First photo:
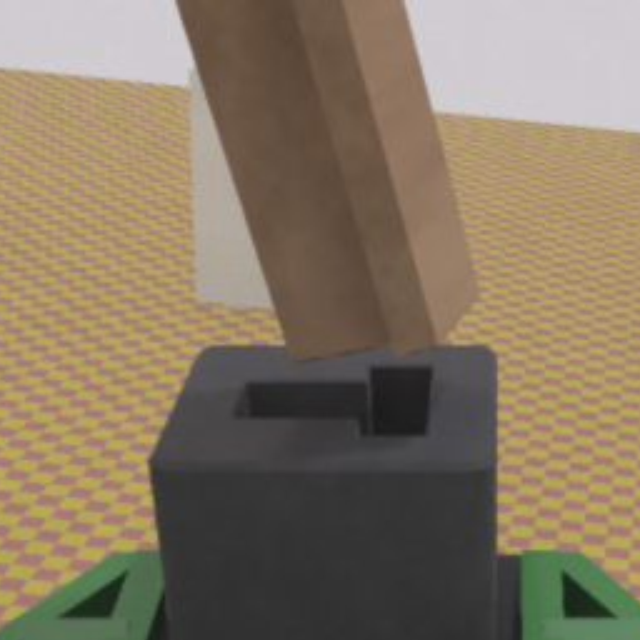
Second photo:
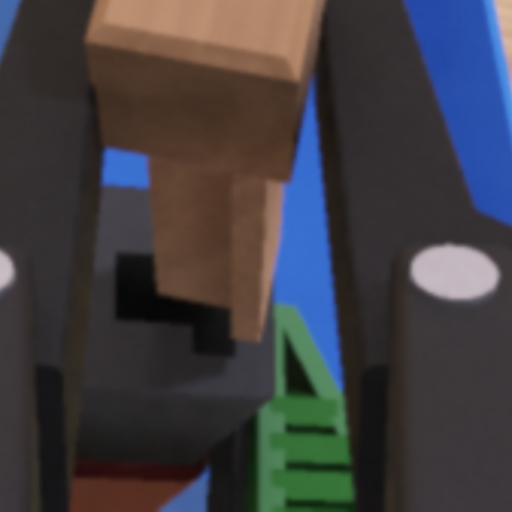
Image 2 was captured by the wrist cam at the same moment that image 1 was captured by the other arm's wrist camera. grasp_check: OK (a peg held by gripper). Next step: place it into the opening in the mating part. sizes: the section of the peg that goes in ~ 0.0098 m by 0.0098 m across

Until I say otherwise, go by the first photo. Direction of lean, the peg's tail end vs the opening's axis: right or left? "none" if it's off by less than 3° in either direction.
Left

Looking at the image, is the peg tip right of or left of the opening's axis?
Right
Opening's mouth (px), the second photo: [175, 290]
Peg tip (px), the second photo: [216, 279]
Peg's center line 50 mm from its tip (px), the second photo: [214, 15]
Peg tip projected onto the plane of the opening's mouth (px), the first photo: [384, 397]

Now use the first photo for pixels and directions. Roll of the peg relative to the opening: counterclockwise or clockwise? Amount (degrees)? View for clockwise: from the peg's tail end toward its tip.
Clockwise, 12.6°

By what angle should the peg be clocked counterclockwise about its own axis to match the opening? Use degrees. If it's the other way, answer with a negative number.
12.6
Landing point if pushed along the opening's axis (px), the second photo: [206, 290]

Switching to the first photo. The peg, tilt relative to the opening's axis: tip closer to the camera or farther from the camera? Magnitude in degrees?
Closer, 5.8°

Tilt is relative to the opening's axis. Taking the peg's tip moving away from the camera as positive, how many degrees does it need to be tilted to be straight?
5.8°
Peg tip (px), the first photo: [382, 337]
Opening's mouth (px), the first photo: [334, 397]
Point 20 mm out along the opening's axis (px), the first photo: [312, 33]
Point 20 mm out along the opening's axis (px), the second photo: [230, 223]
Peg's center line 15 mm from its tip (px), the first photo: [302, 67]
